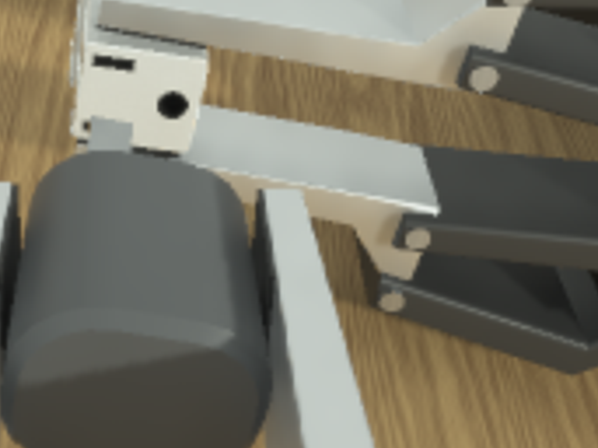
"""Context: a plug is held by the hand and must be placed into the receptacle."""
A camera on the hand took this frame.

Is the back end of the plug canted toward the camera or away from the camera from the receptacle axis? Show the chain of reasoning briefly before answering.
Leading end at [135, 162]
50 mm back along its center line: [135, 386]
If it were straight, that would be at [132, 397]
The difference has a component of 11.4 px toward the camera
At about 6.11 px/mm, that's 11.4 / 6.11 = 1.9 mm
Its back end leans asin(1.9 / 50) = 2° that way, so its leading end points away from the camera
=> Toward

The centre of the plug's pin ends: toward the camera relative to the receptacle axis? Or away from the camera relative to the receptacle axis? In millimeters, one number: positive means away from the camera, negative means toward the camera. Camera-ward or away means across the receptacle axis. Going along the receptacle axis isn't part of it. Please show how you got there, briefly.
Leading end at [135, 162], receptacle at [138, 100]
Gap along the axis ≈ 16.1 mm
Pushed straight in, it lands at [135, 110]
Its miss has a component of 9.7 px away from the camera
Scale that way ≈ 5.13 px/mm
Offset = 9.7 / 5.13 = 1.9 mm
=> 1.9

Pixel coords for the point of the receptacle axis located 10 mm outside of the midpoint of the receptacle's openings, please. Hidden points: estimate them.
[137, 131]

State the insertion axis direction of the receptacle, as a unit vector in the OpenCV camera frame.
[0.00, -0.56, 0.83]

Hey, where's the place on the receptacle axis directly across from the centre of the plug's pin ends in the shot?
[137, 152]
